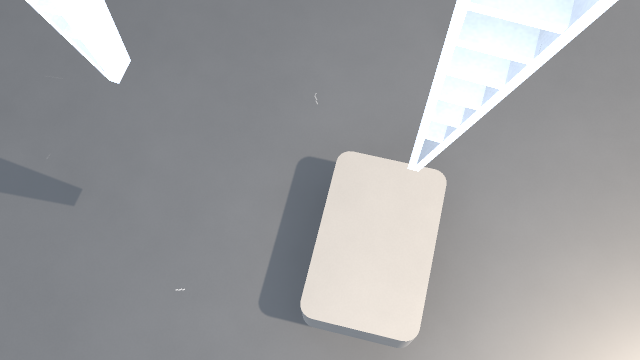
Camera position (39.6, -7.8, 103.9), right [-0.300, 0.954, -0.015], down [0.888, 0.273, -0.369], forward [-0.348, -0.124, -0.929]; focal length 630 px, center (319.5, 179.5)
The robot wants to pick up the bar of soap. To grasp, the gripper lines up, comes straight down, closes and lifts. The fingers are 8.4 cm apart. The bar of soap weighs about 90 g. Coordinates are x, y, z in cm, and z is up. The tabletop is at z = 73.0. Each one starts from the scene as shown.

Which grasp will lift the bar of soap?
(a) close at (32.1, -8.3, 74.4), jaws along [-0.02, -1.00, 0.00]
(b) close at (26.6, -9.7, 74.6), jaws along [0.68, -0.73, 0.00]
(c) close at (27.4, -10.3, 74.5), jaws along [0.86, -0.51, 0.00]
(a)

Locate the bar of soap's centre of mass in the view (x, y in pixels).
(374, 247)

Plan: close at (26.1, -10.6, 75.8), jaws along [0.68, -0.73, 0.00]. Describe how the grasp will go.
The fingers miss it, and close on air.

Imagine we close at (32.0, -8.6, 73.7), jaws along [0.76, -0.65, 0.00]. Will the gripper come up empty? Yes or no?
Yes

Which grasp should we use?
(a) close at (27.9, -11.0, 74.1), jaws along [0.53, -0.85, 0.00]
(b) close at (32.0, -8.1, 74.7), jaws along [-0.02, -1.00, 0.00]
(b)
